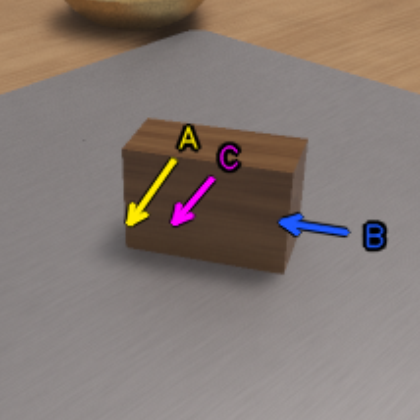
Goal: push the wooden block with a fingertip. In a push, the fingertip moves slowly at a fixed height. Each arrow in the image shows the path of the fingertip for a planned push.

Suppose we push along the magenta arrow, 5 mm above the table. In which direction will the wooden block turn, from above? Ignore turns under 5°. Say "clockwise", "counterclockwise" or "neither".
counterclockwise
